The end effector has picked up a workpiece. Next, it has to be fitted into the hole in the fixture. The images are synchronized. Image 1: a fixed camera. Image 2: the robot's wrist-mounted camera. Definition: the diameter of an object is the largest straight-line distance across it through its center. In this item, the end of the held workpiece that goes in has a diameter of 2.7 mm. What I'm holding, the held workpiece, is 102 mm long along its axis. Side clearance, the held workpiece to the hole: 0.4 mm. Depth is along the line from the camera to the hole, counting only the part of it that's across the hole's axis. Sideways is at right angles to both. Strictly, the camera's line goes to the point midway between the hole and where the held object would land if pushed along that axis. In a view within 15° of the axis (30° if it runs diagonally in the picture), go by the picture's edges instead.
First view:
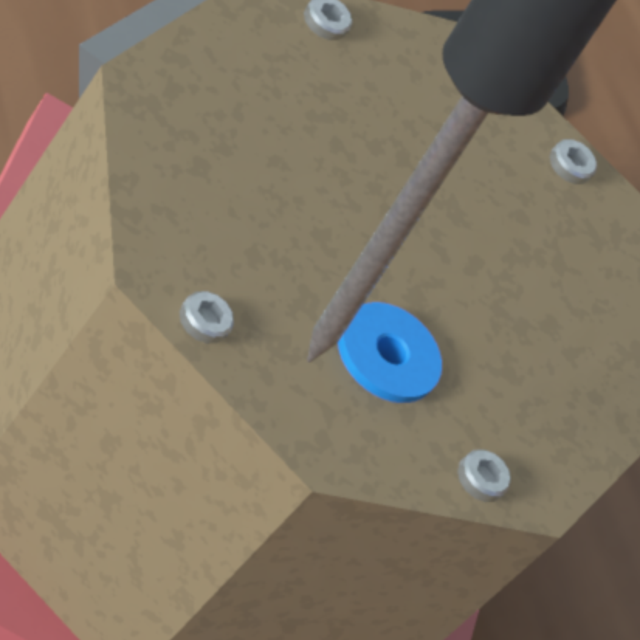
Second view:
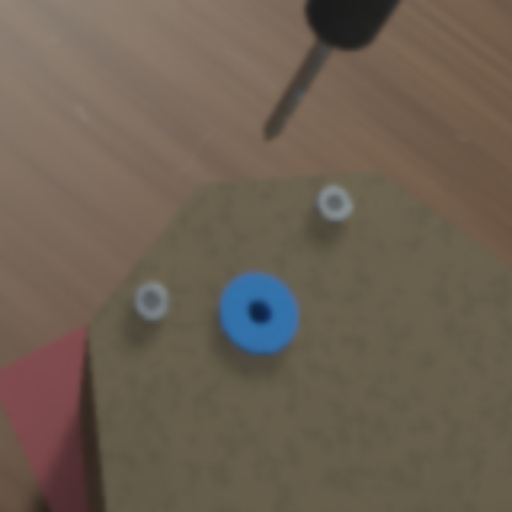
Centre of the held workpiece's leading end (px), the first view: (309, 360)
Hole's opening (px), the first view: (392, 349)
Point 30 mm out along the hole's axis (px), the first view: (544, 185)
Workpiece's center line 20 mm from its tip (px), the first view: (395, 227)
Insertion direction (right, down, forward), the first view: [-0.39, 0.55, 0.74]
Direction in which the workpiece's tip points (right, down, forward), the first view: [-0.33, 0.63, 0.70]
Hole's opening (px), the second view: (259, 312)
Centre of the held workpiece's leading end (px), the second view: (265, 140)
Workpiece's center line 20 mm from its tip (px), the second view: (300, 84)
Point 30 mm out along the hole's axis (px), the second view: (289, 240)
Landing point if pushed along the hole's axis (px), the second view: (254, 172)
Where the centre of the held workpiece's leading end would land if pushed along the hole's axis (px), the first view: (252, 424)
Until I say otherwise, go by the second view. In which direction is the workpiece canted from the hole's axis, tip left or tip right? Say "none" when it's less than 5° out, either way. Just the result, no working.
Left
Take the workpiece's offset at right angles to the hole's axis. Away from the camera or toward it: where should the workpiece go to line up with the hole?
Toward it
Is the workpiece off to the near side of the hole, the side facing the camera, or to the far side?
far
